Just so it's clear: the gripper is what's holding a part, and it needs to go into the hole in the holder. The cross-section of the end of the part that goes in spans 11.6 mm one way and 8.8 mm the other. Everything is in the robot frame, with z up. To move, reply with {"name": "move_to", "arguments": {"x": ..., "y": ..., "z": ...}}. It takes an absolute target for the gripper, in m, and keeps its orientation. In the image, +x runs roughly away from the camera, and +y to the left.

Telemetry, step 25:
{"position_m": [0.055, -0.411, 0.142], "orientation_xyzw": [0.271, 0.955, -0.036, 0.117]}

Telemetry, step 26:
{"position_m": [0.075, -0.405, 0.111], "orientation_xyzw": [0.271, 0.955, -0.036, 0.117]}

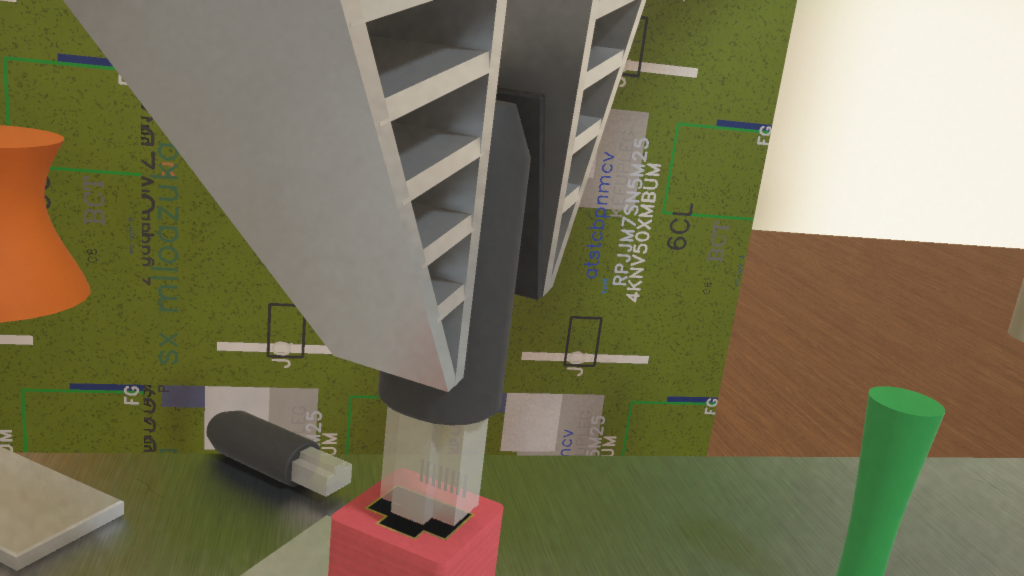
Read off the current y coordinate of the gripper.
-0.405
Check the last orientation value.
[0.271, 0.955, -0.036, 0.117]
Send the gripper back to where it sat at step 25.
{"name": "move_to", "arguments": {"x": 0.055, "y": -0.411, "z": 0.142}}
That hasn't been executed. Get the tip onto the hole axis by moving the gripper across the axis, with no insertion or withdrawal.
{"name": "move_to", "arguments": {"x": 0.076, "y": -0.404, "z": 0.111}}
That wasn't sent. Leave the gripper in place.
{"name": "move_to", "arguments": {"x": 0.075, "y": -0.405, "z": 0.111}}
